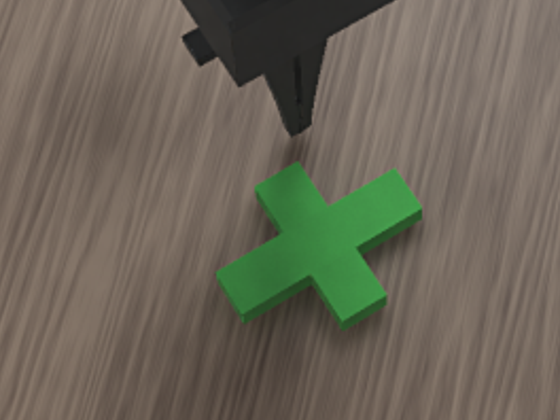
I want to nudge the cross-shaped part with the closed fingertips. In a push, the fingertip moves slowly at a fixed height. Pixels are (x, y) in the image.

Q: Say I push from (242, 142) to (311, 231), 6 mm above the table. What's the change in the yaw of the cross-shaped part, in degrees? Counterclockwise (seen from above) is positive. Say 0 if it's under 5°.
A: 0
